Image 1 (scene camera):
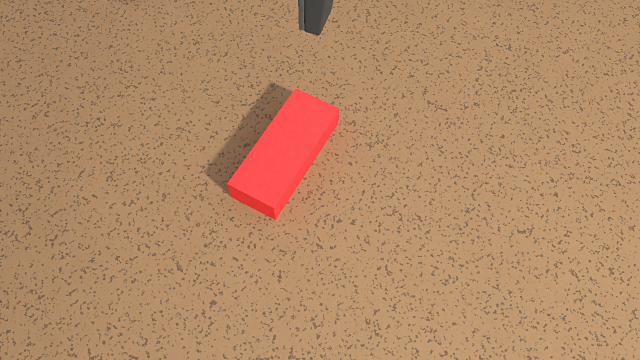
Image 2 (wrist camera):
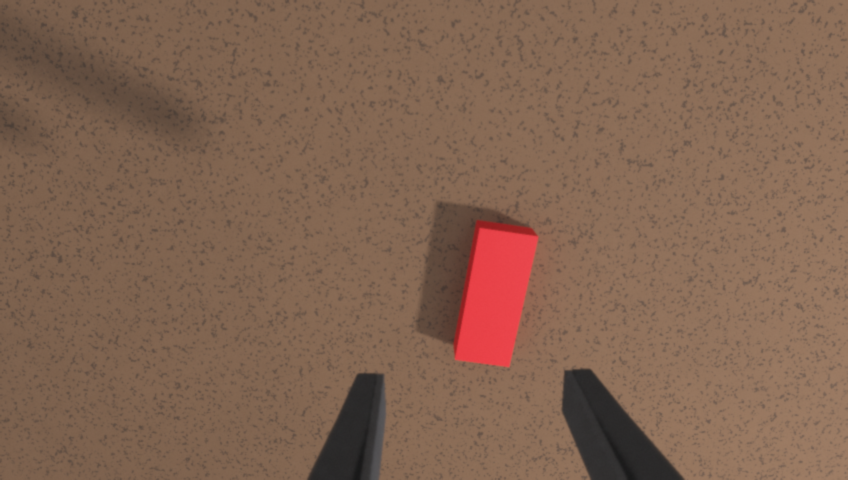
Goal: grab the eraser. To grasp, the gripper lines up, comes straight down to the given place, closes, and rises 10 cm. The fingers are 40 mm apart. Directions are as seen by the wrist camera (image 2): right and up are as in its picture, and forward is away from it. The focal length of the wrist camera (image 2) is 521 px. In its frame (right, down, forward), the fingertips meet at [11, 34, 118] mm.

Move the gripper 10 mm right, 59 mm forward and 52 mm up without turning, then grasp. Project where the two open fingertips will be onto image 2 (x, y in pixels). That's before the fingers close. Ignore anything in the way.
[427, 189] and [545, 187]

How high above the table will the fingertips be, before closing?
5 mm

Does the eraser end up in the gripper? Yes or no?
No
